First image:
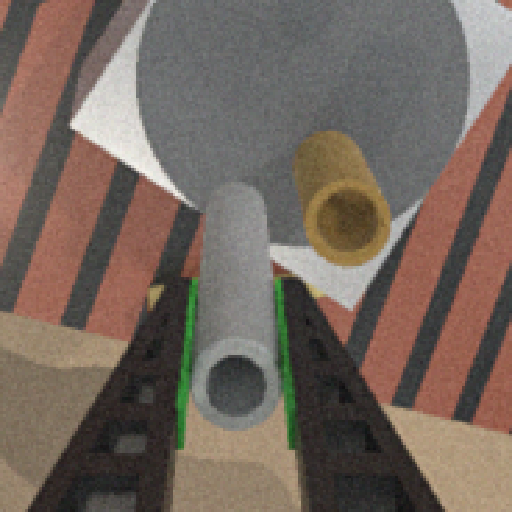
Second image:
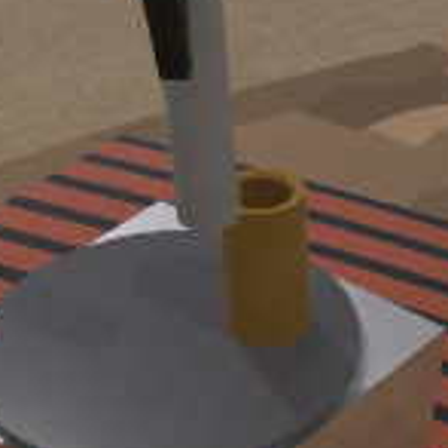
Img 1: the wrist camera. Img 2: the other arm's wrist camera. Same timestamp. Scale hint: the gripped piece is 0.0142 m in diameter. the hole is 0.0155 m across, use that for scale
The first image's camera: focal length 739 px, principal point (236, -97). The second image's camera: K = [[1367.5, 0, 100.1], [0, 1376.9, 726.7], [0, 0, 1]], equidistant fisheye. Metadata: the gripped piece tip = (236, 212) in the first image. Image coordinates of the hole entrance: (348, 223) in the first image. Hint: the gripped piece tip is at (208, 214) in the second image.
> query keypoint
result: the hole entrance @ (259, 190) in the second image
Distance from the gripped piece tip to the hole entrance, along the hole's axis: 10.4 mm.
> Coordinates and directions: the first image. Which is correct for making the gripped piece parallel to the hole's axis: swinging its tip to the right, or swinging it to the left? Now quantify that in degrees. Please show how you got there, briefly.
Tip at (236, 212)
50 mm back along its center line: (236, 335)
If it were straight, that would be at (236, 335)
The difference has a component of 0.0 px to the left
At about 5.91 px/mm, that's 0.0 / 5.91 = 0.0 mm
Its rear end leans asin(0.0 / 50) = 0° that way
=> 0°

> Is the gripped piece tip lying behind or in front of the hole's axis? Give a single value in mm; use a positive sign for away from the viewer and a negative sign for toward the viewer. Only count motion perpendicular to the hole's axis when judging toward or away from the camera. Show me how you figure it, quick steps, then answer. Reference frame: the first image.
The first image: tip at (236, 212), hole at (348, 223)
The second image: tip at (208, 214), hole at (259, 190)
Let g be the gap along the axis, d the offset away from the first image's camera, and s the offset to the right in the first image
s ≈ -26.4 mm
In the first image it looks -10.3 mm out along the axis: 0.42 g + 0.9 d + 0.14 s = -10.3
In the second image it looks -4.8 mm out along the axis: 0.86 g + 0.01 d + 0.51 s = -4.8
Solving: g = 10.2 mm, d = -12.1 mm
=> -12.1
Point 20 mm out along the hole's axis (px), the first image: (361, 262)
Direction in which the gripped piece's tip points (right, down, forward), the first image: [0.00, 0.00, 1.00]
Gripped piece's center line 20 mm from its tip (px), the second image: (201, 136)
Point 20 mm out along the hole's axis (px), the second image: (254, 118)
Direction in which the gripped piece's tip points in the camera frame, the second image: [0.13, 0.60, 0.79]
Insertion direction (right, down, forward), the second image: [0.13, 0.60, 0.79]
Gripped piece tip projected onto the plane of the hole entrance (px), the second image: (212, 252)
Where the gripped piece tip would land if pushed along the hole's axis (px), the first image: (236, 194)
